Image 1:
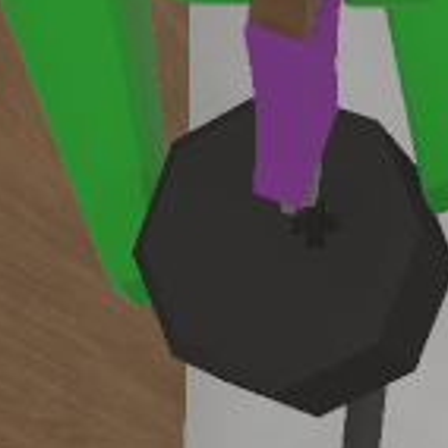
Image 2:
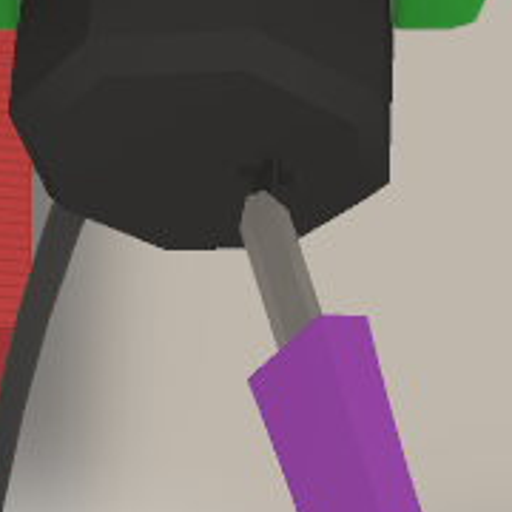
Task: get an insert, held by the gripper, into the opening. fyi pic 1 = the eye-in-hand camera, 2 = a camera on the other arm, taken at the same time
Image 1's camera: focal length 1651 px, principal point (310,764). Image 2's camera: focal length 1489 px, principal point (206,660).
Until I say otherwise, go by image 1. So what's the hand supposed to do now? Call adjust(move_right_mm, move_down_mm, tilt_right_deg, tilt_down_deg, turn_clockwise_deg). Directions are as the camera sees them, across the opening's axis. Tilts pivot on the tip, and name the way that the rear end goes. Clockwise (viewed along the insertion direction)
adjust(1.1, 1.4, -19, 4, -19)
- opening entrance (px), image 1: (315,223)
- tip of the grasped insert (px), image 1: (295,201)
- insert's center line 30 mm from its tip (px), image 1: (296,62)
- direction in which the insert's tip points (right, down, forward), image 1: [-0.01, 0.01, 1.00]
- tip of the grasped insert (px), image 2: (256,197)
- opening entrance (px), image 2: (268,175)
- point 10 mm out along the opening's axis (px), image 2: (261,296)
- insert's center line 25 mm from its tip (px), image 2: (355,503)
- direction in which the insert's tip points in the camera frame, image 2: [-0.27, -0.94, 0.21]
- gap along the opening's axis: 2.8 mm
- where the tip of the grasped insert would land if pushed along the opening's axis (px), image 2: (258,163)
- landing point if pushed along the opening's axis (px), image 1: (304,209)

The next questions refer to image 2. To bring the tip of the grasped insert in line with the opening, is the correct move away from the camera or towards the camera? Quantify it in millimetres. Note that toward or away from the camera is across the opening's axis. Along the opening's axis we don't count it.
away, 1.6 mm

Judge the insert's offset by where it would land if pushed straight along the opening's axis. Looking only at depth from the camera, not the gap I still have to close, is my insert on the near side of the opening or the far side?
It's on the near side.
